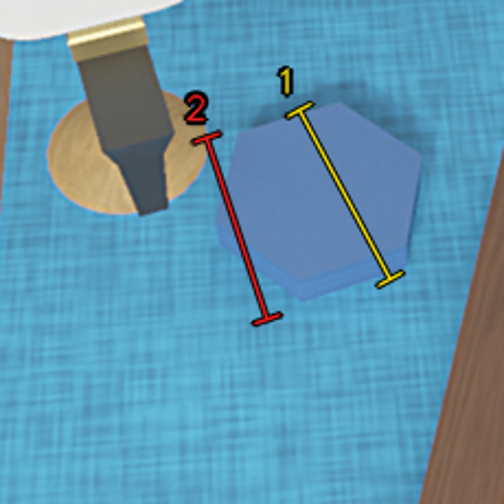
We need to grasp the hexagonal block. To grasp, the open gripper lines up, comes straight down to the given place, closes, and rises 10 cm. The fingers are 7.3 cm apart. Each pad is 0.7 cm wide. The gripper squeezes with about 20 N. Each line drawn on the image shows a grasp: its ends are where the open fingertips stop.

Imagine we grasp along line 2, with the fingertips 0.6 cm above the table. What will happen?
It slips out as the fingers close.
